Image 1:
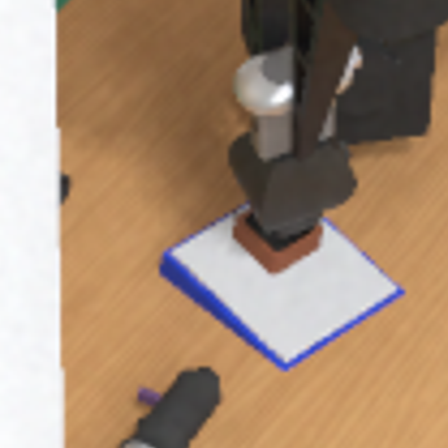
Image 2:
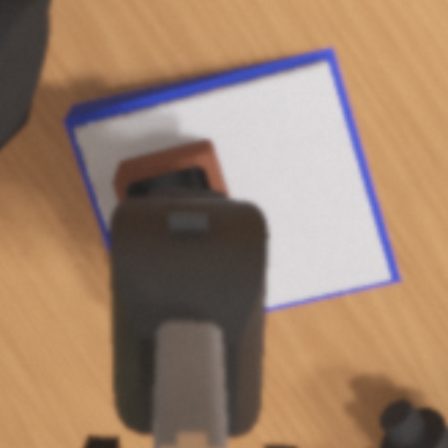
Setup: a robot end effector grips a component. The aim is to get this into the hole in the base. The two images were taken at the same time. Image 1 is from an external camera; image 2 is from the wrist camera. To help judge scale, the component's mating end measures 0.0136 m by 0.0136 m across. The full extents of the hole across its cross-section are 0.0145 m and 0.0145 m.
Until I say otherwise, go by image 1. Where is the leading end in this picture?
(290, 215)
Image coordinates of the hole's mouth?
(279, 224)
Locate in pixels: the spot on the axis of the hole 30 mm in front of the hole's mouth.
(293, 153)
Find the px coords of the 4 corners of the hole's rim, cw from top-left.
(243, 220), (281, 197), (315, 229), (277, 252)
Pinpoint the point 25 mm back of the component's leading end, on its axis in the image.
(292, 164)
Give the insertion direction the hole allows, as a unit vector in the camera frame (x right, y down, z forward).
[-0.13, 0.51, 0.85]
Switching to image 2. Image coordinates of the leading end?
(187, 218)
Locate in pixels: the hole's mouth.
(175, 212)
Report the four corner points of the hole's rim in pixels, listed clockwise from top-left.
(124, 185), (202, 165), (226, 239), (149, 258)
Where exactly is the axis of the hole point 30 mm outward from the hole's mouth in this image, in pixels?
(162, 302)
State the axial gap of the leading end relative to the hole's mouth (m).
0.0058 m
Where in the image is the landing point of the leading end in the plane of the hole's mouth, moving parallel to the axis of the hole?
(188, 204)
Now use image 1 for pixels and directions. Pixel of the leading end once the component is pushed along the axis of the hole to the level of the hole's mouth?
(288, 229)
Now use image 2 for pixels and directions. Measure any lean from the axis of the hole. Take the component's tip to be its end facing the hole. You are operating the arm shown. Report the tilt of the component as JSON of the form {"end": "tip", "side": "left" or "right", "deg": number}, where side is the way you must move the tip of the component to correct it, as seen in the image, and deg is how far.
{"end": "tip", "side": "right", "deg": 4}
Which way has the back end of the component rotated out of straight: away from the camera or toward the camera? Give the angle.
Away from the camera, 9°
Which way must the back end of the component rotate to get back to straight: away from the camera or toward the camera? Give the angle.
Toward the camera, 9°
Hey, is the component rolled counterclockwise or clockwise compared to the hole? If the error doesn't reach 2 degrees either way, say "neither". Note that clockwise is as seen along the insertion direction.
Clockwise
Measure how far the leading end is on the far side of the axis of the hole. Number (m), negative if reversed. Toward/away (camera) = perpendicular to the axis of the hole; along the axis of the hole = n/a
-0.0020
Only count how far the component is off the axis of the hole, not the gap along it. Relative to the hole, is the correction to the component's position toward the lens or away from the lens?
Away from the lens
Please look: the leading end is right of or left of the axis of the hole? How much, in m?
Right, 0.0021 m
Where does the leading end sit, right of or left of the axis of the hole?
Right
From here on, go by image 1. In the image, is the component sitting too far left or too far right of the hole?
Right
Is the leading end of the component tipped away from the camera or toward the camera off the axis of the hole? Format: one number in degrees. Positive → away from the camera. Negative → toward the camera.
+8
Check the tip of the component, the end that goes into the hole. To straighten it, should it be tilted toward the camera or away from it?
Toward the camera
